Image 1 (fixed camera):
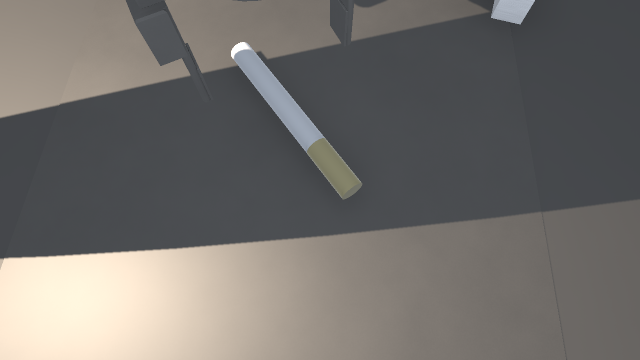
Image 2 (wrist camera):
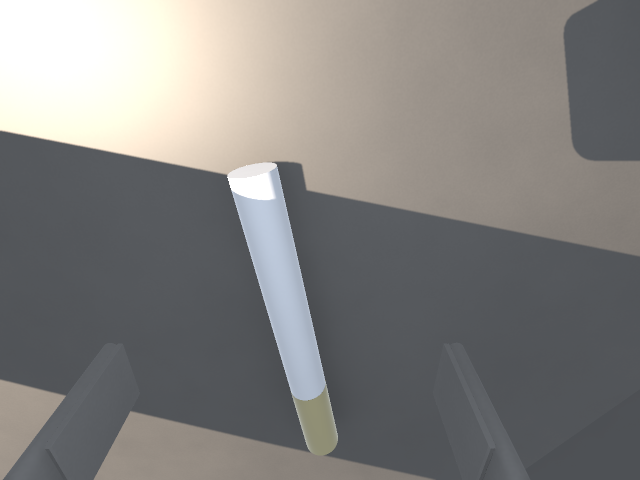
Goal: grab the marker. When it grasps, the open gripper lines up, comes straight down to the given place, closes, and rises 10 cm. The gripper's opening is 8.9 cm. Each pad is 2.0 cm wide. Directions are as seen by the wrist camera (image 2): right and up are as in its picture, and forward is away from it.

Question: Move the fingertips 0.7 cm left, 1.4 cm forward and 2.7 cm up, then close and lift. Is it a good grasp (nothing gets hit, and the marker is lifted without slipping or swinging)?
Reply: No.

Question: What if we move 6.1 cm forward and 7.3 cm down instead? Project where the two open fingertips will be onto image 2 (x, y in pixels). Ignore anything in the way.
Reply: (203, 475) and (393, 475)

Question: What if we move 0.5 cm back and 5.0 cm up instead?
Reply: (122, 195) and (443, 195)
